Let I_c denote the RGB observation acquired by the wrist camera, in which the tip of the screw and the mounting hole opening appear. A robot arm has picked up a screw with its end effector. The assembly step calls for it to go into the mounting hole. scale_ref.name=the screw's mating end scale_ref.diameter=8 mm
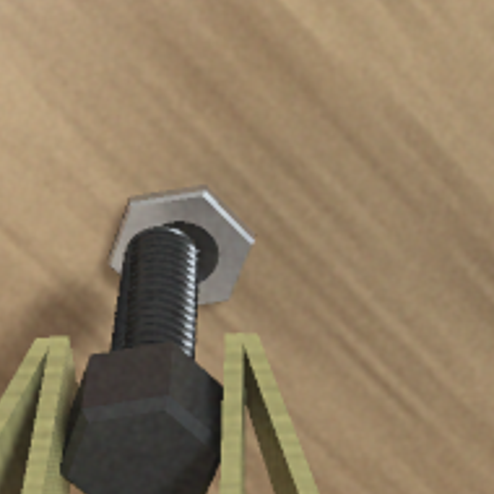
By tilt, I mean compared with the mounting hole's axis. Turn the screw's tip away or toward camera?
away

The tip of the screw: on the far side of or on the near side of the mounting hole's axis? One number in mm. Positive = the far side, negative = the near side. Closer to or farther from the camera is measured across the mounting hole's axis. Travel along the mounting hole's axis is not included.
-5.3

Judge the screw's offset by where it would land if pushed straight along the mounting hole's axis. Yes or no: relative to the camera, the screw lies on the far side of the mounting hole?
No
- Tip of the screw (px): (162, 256)
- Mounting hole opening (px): (180, 254)
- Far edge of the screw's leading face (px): (158, 286)
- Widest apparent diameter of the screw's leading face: 74 px
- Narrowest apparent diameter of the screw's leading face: 61 px
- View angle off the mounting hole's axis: 32°
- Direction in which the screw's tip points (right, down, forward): [-0.03, -0.47, 0.88]
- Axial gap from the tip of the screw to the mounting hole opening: 9.0 mm
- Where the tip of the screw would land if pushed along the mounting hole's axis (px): (168, 212)
